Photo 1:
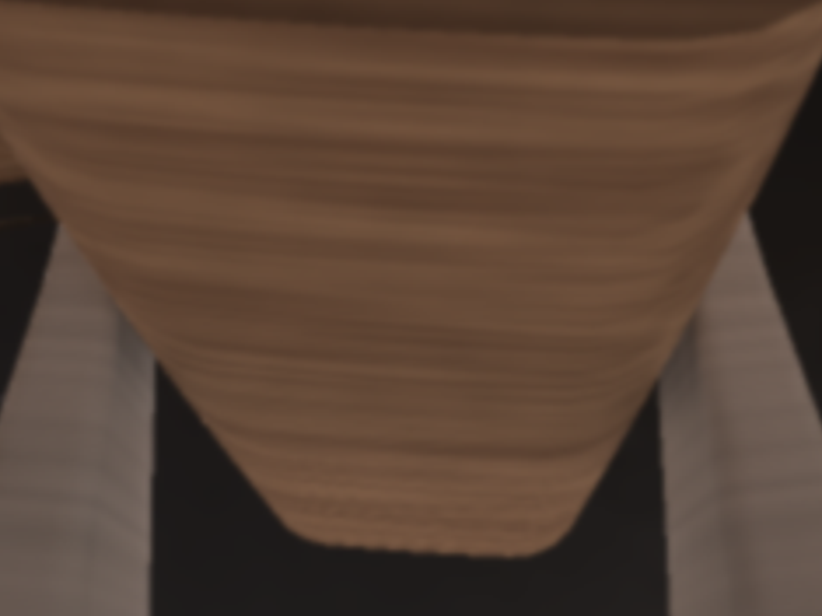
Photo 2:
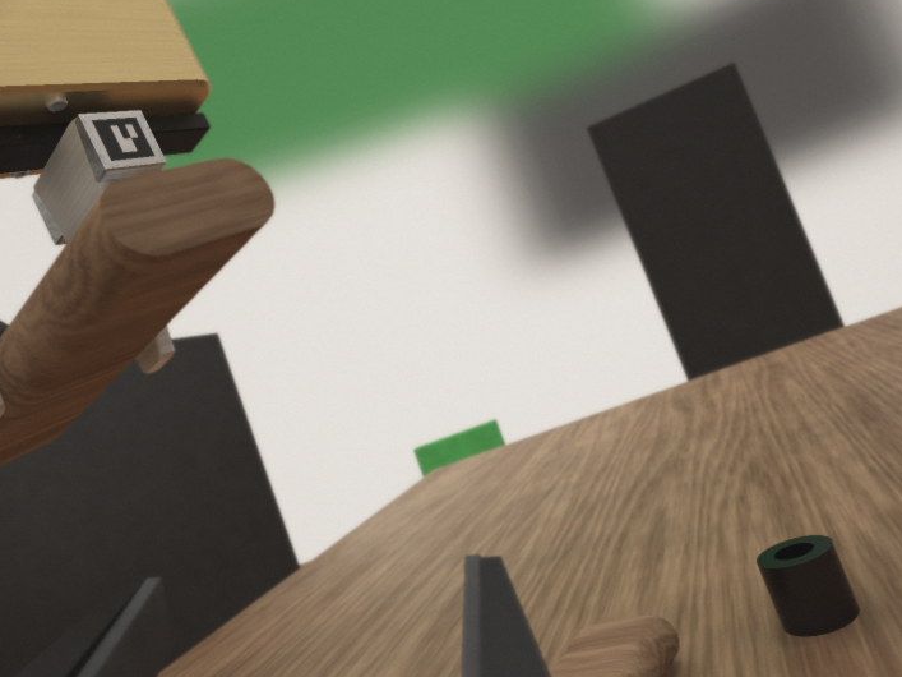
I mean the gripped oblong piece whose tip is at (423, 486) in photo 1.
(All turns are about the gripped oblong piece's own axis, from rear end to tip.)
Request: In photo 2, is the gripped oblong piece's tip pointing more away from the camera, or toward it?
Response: toward

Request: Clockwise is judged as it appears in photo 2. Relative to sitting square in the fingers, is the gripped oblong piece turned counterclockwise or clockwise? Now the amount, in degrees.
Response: counterclockwise, 5.4°

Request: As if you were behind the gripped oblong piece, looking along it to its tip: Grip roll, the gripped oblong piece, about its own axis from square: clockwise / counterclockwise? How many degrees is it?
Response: clockwise, 5.4°
